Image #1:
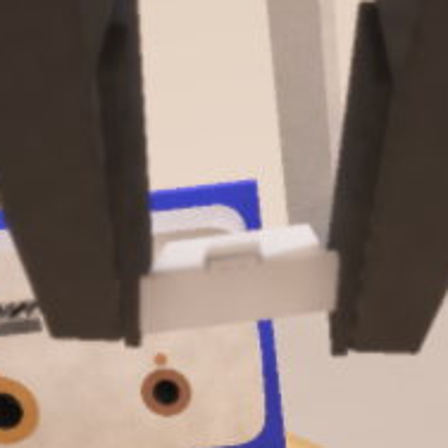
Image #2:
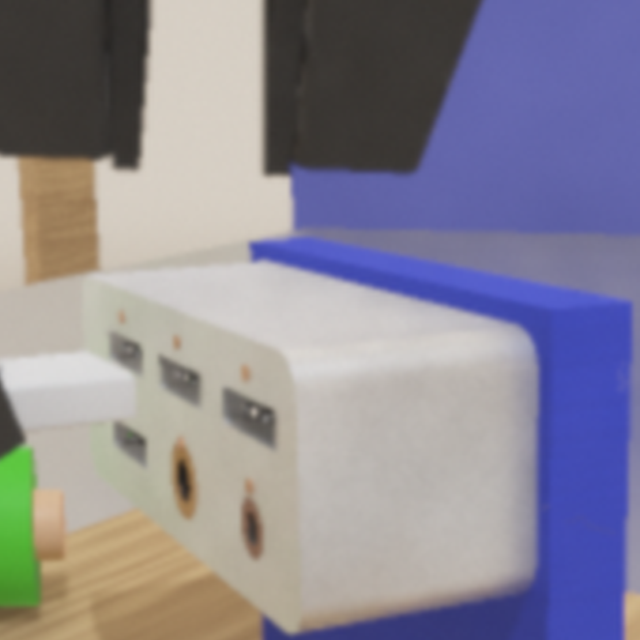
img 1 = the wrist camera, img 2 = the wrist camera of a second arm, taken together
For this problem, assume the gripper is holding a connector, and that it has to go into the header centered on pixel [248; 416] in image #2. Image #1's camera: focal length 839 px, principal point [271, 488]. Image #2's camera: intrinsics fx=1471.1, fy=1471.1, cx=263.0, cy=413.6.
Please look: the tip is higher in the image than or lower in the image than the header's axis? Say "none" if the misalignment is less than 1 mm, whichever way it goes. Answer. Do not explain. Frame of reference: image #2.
higher
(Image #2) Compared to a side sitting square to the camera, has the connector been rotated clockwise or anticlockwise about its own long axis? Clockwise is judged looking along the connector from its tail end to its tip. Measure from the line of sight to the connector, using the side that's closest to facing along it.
clockwise
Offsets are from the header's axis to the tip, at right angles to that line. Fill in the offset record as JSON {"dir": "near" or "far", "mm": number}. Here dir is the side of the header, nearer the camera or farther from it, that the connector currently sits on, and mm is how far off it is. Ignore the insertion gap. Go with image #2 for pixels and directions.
{"dir": "near", "mm": 15.6}
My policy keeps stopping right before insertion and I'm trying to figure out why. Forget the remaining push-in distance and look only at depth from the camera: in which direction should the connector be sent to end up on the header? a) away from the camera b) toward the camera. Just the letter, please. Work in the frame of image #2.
a
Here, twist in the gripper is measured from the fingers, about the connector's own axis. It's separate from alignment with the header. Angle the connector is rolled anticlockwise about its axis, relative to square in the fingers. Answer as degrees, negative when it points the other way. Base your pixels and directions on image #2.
+10.1
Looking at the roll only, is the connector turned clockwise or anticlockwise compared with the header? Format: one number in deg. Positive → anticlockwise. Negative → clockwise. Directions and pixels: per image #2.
+1.0
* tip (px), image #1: [239, 252]
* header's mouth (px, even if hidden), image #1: [151, 302]
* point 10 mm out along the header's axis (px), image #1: [143, 317]
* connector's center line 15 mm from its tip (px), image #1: [239, 274]
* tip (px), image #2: [112, 383]
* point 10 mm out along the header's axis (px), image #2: [168, 426]
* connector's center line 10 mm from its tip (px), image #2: [16, 393]
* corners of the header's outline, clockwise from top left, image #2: [221, 383], [276, 410], [277, 452], [223, 422]
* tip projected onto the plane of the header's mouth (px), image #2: [293, 364]
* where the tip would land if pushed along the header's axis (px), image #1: [240, 230]
